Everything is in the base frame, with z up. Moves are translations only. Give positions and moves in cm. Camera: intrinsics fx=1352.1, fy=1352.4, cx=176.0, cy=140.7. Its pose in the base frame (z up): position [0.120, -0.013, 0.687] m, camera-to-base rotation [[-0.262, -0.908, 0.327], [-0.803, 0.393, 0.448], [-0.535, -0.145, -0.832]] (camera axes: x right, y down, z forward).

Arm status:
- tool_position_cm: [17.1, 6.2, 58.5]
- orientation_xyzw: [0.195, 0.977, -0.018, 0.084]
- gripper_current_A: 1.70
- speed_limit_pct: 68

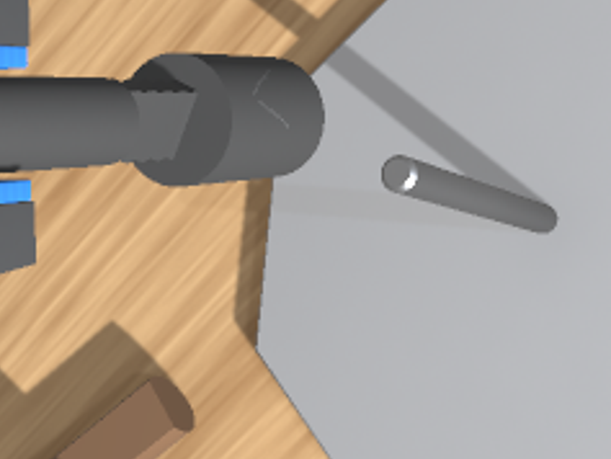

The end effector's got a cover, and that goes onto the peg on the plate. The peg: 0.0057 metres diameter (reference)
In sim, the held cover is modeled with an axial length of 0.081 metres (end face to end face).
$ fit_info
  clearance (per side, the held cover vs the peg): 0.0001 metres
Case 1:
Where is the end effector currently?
[17.1, 6.2, 58.5]
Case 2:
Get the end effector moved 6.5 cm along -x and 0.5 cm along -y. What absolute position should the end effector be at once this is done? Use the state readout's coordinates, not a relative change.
[10.6, 5.7, 58.5]
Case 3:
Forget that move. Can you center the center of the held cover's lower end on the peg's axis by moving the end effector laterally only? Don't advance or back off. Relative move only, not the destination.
[-0.8, -0.6, 0.0]
